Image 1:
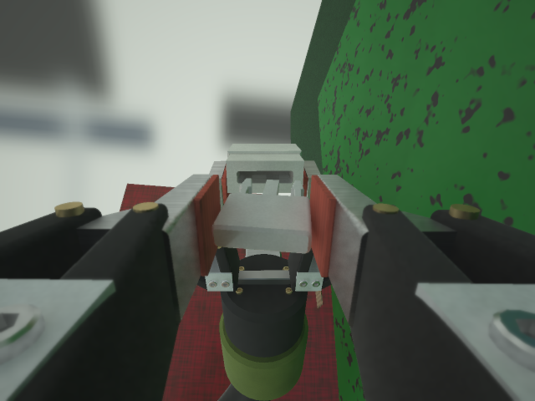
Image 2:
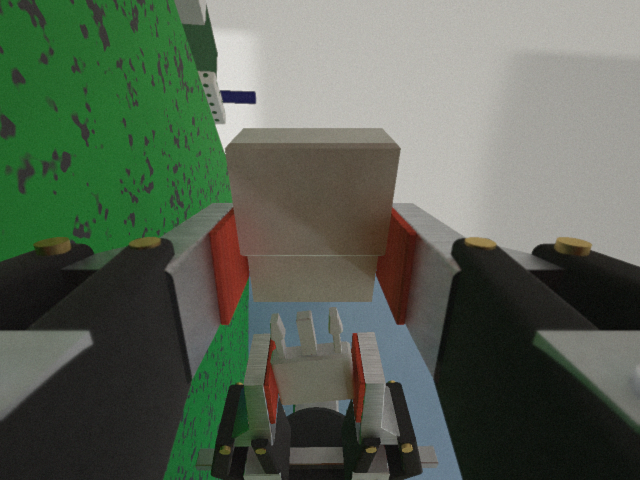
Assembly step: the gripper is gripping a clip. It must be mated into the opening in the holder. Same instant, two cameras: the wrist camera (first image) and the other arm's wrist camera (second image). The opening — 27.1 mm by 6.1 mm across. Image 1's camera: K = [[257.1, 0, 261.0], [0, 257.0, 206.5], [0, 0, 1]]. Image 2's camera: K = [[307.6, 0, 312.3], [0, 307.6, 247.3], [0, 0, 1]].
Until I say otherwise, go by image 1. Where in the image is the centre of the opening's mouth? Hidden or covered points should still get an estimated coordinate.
[265, 177]
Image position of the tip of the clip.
[273, 185]
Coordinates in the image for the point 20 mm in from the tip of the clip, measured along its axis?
[267, 207]
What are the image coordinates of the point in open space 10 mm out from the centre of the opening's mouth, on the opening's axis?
[265, 183]
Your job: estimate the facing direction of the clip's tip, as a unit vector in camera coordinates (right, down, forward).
[0.14, -0.49, 0.86]
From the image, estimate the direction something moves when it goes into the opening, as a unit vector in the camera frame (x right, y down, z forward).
[0.00, -0.37, 0.93]
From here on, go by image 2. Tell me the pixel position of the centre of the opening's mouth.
[312, 285]
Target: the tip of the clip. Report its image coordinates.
[303, 314]
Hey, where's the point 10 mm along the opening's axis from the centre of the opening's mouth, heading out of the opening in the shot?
[312, 308]
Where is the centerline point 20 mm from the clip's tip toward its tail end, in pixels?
[311, 357]
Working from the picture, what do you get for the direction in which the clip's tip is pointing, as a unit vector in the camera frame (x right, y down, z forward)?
[-0.14, -0.90, -0.40]
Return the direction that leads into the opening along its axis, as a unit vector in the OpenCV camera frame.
[0.00, -0.85, -0.53]
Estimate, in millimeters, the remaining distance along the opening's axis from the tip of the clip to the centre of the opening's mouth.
13 mm
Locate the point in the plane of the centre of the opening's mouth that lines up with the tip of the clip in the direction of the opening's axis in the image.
[302, 285]
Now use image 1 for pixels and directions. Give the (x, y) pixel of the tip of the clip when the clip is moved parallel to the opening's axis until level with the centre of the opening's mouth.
[271, 177]
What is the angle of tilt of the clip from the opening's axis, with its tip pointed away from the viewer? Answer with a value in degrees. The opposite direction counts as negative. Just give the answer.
-7
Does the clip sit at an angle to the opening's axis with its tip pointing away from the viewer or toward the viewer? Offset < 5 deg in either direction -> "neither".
toward
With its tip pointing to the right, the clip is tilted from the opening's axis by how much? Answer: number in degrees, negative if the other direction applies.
9
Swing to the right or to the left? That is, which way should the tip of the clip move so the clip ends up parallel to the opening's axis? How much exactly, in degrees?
left, 9 deg
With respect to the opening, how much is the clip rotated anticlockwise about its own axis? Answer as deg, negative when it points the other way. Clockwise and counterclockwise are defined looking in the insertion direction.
0
